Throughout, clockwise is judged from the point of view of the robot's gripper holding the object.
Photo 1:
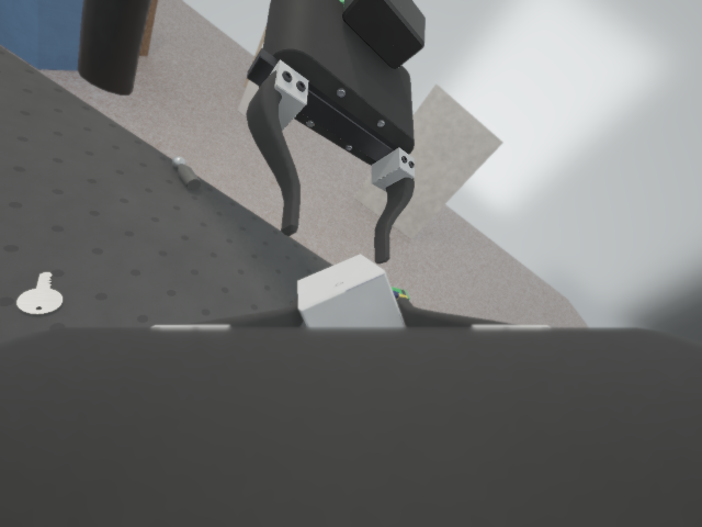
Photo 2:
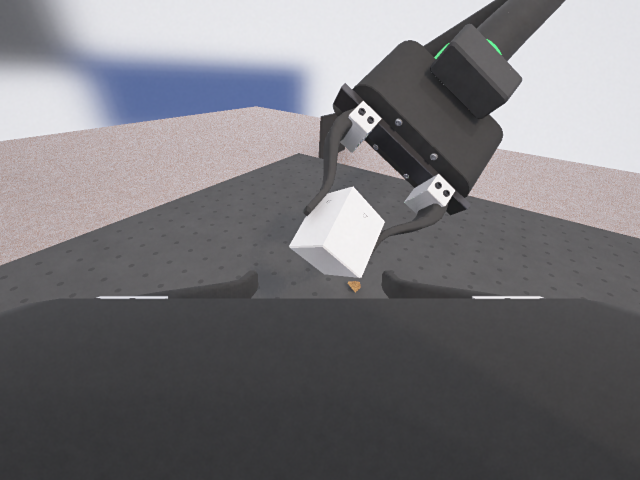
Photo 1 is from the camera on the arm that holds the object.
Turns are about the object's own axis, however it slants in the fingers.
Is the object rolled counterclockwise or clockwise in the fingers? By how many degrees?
21.5° counterclockwise
